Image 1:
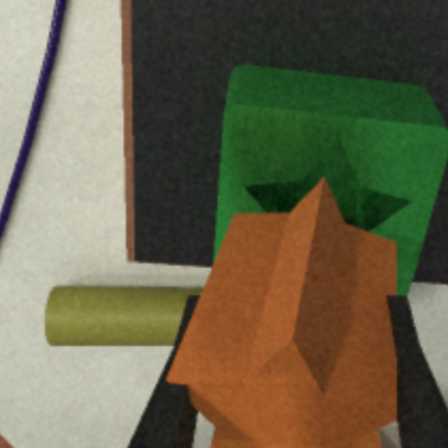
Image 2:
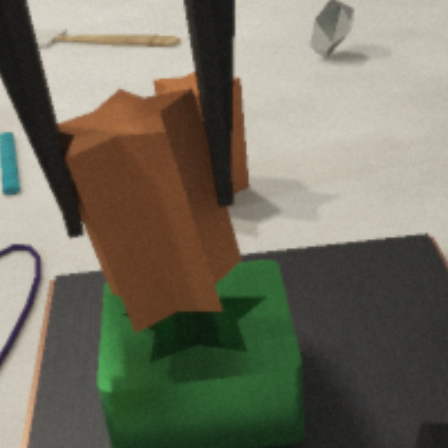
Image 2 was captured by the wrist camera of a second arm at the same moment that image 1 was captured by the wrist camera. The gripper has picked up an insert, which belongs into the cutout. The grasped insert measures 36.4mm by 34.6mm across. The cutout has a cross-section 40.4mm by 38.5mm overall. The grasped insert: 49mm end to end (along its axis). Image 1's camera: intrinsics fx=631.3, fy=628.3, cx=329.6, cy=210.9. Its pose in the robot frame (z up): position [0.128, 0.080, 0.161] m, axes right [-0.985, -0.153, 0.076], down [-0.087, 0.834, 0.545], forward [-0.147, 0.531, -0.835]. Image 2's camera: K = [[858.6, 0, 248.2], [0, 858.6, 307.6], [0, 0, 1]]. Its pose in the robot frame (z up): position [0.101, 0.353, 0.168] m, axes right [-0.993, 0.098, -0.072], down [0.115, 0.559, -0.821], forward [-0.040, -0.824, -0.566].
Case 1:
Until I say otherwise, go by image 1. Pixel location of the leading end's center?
(311, 249)
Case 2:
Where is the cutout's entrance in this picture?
(325, 216)
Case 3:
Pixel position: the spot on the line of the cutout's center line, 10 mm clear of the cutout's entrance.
(328, 241)
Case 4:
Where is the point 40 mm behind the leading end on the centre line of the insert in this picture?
(285, 383)
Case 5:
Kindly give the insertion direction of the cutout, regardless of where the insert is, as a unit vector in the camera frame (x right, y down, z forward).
[-0.08, -0.55, 0.83]
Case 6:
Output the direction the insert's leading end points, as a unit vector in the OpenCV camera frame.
[0.09, -0.53, 0.85]
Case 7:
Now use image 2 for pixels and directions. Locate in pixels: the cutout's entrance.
(195, 319)
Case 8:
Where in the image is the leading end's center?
(177, 288)
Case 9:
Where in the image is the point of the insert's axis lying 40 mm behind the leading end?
(129, 152)
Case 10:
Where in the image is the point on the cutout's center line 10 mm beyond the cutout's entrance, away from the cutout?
(191, 288)
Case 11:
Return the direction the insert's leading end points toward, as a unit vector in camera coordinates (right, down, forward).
[0.23, 0.79, 0.57]
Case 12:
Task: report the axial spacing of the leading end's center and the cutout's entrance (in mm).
11.6 mm
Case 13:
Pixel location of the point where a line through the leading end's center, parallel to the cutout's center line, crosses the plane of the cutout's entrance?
(182, 323)
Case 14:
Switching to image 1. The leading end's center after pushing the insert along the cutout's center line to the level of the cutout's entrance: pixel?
(309, 221)
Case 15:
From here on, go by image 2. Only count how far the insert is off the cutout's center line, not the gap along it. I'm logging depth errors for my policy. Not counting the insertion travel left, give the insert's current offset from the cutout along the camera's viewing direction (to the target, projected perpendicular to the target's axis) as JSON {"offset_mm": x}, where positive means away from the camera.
{"offset_mm": -1.4}
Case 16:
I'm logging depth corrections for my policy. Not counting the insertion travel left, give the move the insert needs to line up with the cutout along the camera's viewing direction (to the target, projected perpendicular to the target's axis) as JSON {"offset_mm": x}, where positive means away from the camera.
{"offset_mm": 1.4}
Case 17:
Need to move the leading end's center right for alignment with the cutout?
yes
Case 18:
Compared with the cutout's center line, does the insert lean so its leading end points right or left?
right
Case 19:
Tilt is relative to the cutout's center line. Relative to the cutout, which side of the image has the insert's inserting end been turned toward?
Right
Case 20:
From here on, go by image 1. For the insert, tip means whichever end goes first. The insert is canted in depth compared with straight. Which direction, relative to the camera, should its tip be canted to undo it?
Toward the camera
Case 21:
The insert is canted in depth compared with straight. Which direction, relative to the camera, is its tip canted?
Away from the camera
